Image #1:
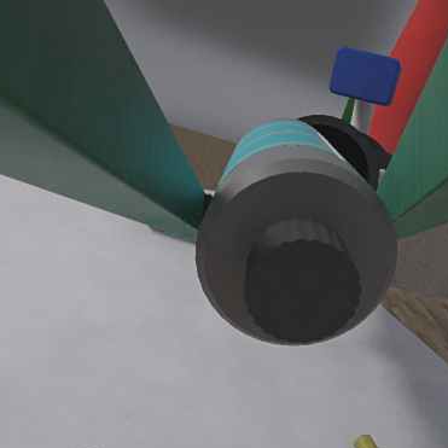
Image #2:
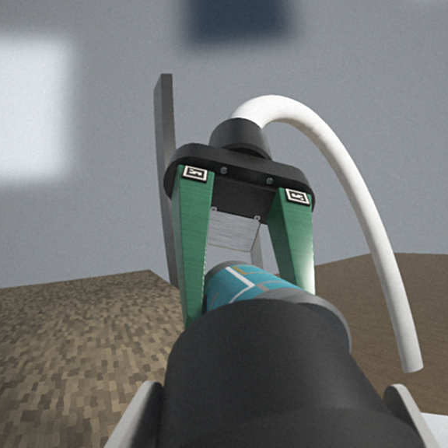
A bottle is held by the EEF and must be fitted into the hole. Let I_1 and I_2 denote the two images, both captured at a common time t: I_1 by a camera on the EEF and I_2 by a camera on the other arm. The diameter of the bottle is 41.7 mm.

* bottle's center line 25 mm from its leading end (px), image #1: x=285, y=188
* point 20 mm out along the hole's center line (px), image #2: x=249, y=343

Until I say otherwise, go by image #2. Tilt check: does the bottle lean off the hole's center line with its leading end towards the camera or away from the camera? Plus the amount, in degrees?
7.9 degrees towards

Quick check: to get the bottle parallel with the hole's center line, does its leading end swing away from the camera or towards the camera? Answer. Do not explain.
away

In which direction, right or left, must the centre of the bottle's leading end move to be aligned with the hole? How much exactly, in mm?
13.2 mm left
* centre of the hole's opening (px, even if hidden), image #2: x=257, y=378
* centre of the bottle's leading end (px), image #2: x=297, y=359
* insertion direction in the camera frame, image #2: [0.19, 0.18, -0.96]
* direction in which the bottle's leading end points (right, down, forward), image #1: [-0.07, -0.46, 0.89]

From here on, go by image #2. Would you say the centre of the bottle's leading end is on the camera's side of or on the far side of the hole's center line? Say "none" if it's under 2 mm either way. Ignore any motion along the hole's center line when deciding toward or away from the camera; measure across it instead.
far side

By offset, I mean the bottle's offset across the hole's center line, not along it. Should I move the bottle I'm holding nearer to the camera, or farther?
I should move it nearer.
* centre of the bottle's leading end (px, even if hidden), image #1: x=283, y=173
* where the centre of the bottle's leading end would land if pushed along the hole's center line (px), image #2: x=305, y=376
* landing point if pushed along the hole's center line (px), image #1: x=285, y=173
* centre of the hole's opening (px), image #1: x=317, y=180
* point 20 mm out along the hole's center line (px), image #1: x=317, y=180
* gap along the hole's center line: 9.2 mm
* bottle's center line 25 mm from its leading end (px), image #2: x=272, y=335

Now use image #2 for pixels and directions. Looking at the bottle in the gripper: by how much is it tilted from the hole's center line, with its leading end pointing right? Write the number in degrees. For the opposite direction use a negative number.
11.7

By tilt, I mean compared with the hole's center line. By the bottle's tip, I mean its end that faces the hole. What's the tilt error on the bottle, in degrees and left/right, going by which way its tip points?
11.7° right
